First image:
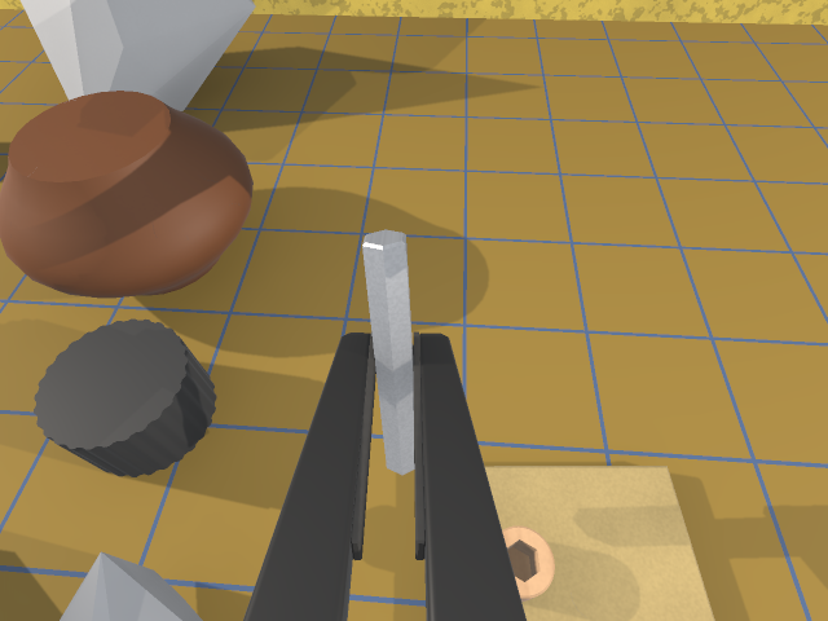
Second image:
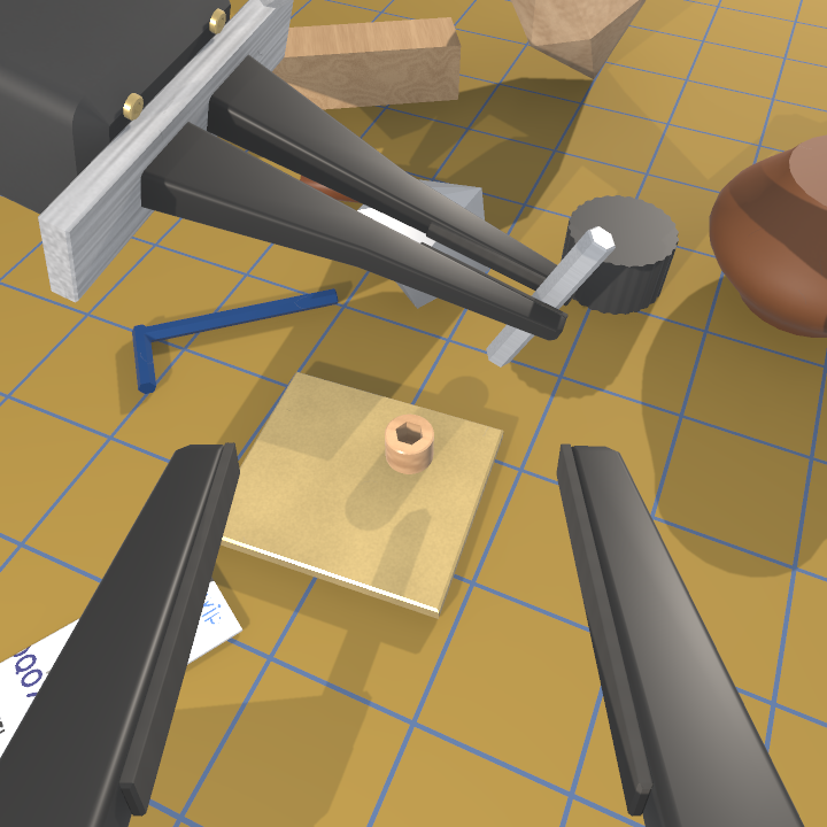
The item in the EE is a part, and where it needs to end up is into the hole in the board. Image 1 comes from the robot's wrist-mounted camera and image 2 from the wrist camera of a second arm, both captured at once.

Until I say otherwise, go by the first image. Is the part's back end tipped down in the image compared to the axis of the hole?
no
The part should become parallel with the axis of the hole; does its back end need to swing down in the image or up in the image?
down
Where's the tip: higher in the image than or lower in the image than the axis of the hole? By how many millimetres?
higher, 15.4 mm
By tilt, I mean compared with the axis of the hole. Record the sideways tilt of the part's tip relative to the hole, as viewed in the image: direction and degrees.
Right, 2°
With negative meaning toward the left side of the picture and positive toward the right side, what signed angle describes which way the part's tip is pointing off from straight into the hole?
+2°
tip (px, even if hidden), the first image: [403, 462]
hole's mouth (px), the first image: [522, 560]
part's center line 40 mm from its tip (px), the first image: [387, 274]
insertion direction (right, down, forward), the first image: [0.01, 0.58, 0.82]
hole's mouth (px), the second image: [409, 433]
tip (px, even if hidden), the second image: [497, 356]
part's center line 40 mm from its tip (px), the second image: [586, 255]
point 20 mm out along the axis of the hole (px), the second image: [408, 382]
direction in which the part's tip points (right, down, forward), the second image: [-0.40, 0.48, 0.78]
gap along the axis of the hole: 10.7 mm
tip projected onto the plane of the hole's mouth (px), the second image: [493, 383]
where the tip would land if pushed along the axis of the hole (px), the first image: [404, 478]
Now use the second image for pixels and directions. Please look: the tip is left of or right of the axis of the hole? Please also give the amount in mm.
right, 20.7 mm
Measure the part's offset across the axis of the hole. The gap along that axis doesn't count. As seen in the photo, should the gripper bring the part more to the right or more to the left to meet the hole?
It should bring it more to the left.
